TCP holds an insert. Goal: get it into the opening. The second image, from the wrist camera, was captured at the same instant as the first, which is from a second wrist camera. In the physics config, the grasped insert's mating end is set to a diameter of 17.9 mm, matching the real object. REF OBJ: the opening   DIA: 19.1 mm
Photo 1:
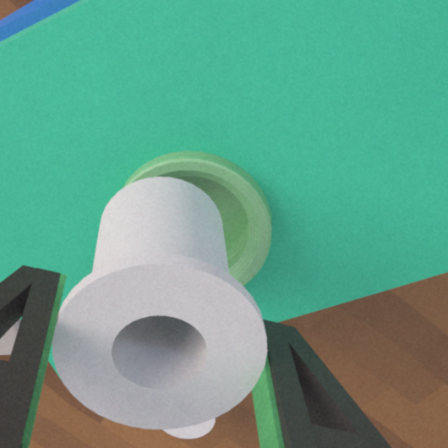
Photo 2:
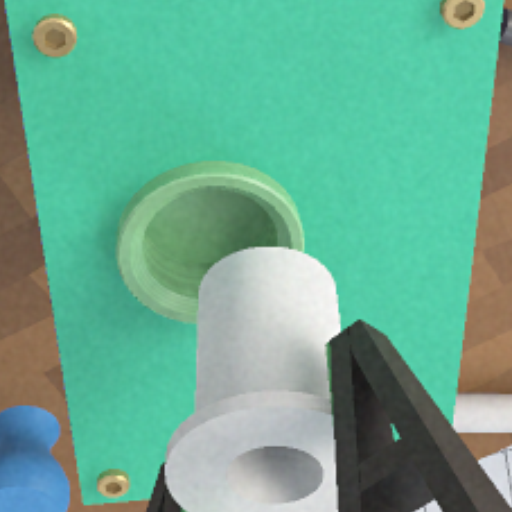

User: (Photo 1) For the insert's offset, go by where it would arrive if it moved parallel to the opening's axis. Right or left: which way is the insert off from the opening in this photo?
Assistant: It's off to the left.
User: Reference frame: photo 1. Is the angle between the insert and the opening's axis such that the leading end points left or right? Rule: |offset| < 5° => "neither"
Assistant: Left
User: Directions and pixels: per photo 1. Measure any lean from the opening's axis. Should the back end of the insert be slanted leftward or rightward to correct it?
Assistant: It should be slanted leftward.
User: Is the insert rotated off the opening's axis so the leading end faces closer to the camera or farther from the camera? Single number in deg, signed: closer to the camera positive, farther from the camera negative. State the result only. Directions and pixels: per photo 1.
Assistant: 0
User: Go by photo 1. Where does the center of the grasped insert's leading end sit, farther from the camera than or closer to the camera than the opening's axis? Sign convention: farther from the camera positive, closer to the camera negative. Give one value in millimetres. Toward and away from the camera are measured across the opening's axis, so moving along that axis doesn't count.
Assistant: -4.9
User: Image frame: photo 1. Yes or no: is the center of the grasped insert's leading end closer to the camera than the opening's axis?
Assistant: Yes
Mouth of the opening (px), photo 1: [189, 234]
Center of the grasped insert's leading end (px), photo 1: [161, 232]
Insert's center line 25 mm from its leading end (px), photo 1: [159, 342]
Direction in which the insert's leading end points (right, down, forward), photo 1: [0.01, -0.54, 0.84]
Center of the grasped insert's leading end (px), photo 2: [267, 296]
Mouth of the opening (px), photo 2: [211, 253]
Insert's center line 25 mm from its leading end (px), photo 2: [274, 461]
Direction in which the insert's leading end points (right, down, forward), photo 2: [0.01, -0.63, 0.78]
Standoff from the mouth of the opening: 10.3 mm
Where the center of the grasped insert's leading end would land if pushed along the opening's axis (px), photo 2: [257, 248]
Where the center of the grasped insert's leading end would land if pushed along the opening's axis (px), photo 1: [170, 201]
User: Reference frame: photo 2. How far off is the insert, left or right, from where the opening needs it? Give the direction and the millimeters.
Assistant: 6.5 mm right
